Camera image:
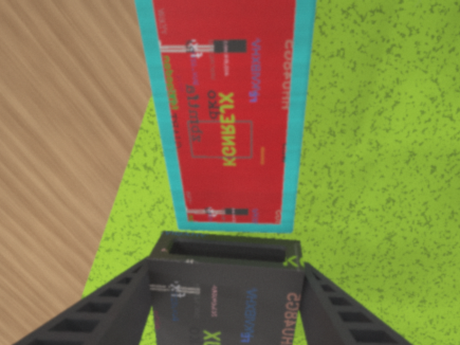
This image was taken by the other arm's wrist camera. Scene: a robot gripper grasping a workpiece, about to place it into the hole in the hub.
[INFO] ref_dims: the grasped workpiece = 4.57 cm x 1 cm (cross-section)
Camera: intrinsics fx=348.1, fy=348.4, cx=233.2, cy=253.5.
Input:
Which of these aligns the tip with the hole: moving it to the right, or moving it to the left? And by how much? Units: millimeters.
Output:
Left, 3 mm
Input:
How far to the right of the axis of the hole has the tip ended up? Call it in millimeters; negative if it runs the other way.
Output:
3
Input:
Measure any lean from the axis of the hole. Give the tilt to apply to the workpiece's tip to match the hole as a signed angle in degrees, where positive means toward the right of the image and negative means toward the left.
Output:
-4°
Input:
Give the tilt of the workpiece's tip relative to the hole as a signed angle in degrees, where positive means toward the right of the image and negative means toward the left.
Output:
+4°
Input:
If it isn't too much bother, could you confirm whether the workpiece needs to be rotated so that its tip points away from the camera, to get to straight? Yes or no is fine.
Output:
No
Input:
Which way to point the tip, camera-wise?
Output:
Toward the camera.
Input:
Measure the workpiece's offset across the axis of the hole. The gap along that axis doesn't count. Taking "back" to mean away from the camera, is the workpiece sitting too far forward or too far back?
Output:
too far back
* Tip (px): (235, 224)
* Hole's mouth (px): (227, 249)
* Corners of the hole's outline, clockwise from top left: (174, 238), (285, 246), (286, 261), (167, 252)
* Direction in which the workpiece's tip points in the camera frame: [0.04, 0.73, 0.69]
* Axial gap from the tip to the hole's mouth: 9 mm
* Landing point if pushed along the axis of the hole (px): (234, 244)
